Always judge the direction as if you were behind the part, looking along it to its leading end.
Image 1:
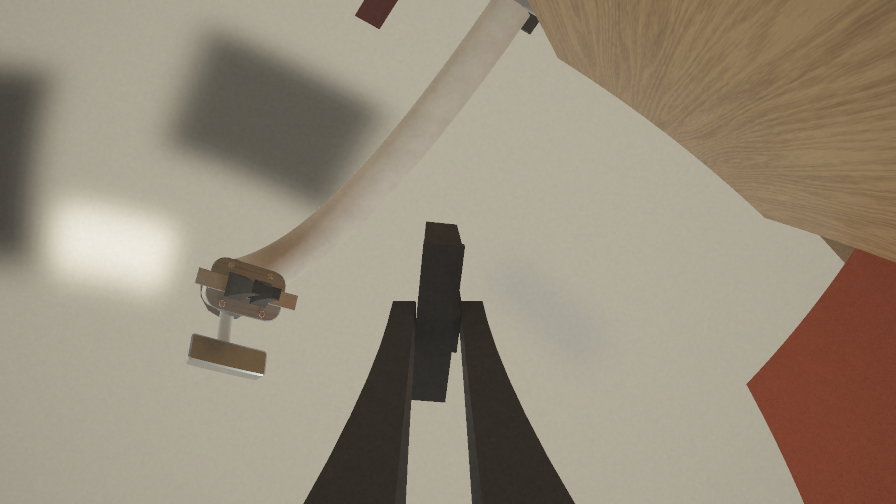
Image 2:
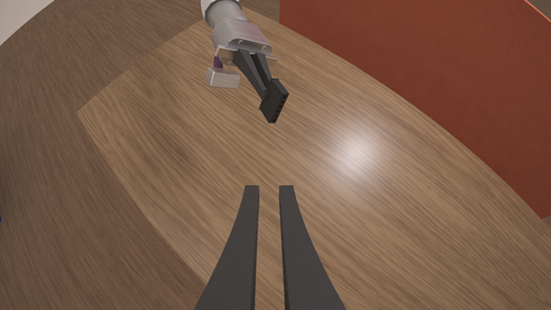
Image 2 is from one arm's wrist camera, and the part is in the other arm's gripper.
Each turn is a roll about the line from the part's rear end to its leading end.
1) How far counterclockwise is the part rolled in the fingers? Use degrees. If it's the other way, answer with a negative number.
-6

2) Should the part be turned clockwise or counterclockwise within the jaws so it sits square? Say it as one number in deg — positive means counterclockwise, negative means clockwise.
6
